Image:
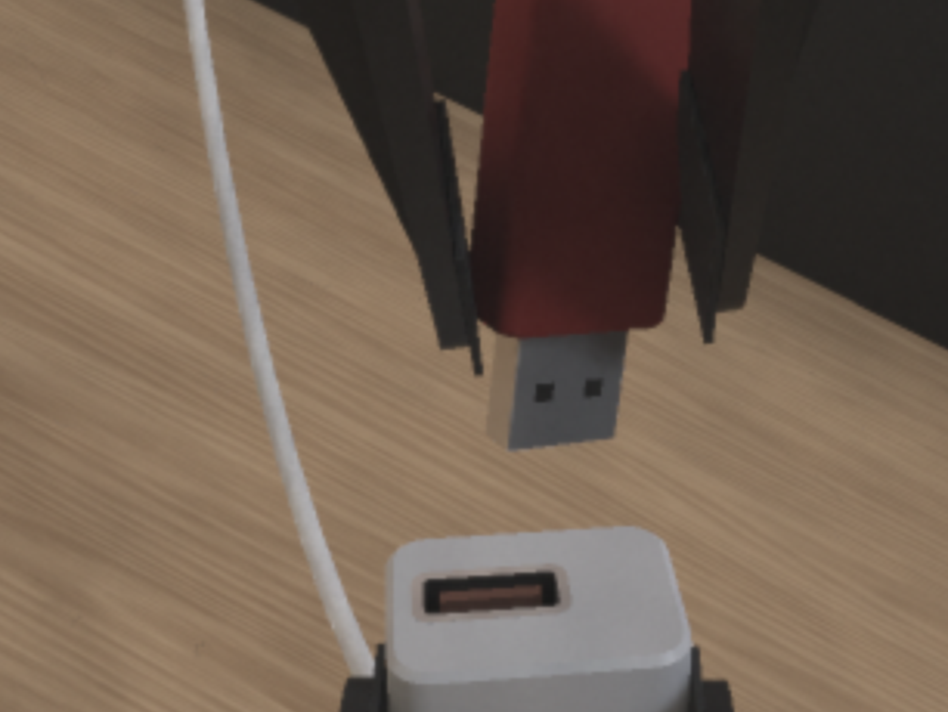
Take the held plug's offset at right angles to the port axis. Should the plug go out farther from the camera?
No
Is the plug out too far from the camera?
Yes
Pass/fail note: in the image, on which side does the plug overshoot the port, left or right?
Right
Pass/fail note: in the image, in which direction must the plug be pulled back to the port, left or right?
Left
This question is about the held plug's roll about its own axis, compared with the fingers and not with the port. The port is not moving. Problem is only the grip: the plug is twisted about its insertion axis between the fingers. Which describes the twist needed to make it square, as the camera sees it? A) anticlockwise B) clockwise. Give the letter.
B
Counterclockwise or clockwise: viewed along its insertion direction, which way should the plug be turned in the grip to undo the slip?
It should be turned clockwise in the grip.
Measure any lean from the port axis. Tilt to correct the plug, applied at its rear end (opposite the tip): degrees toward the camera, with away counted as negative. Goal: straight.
11°
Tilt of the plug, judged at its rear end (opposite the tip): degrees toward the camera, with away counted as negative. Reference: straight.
-11°
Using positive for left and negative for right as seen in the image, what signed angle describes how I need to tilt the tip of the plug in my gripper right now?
-7°
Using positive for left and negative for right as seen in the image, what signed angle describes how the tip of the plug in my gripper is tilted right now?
7°
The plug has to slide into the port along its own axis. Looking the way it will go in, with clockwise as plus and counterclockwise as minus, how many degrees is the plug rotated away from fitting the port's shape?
-23°
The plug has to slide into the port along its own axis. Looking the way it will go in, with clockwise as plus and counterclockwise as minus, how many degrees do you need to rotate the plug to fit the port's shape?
+23°
